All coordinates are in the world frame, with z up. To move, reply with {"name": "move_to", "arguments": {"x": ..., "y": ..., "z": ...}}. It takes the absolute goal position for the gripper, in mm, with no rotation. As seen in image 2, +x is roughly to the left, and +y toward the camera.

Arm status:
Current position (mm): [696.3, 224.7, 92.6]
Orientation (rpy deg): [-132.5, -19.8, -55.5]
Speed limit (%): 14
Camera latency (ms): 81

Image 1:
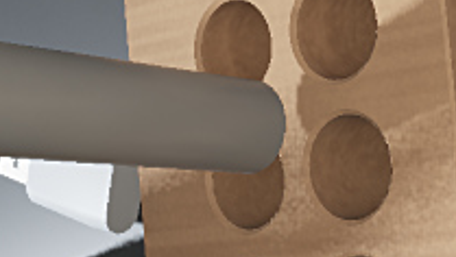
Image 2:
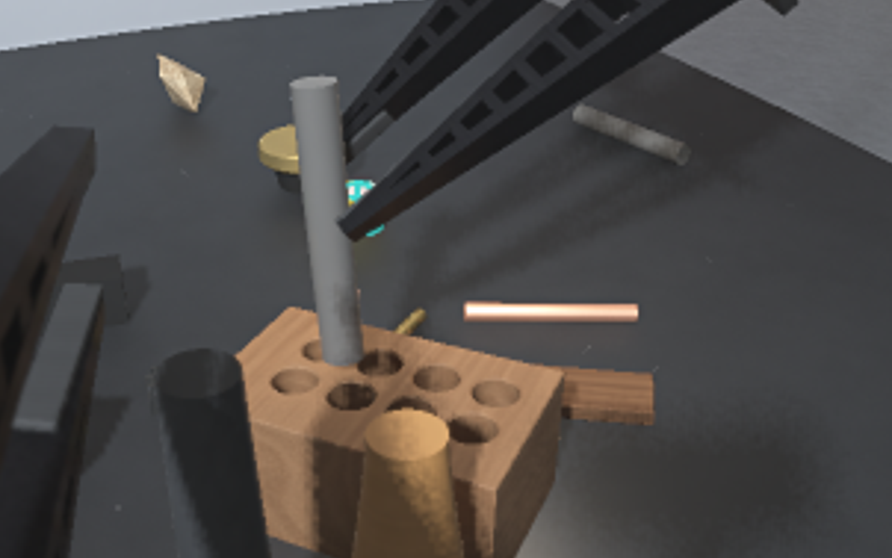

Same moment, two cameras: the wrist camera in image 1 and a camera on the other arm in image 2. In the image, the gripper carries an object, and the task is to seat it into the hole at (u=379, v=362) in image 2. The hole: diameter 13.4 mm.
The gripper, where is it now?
[696.3, 224.7, 92.6]
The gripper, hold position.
{"name": "move_to", "arguments": {"x": 696.3, "y": 224.7, "z": 92.6}}
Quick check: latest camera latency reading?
81 ms
